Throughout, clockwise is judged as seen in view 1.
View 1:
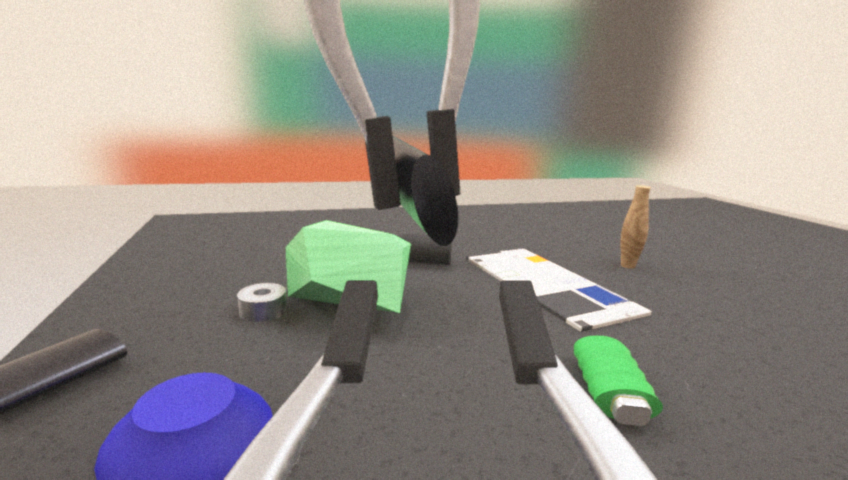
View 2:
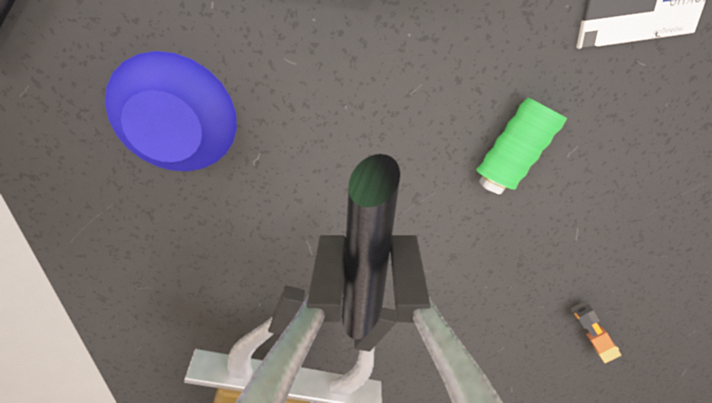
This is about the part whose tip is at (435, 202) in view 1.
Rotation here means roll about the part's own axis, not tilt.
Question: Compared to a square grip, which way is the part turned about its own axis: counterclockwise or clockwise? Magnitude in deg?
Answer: Counterclockwise, 11 deg

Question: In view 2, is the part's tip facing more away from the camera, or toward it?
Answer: Away
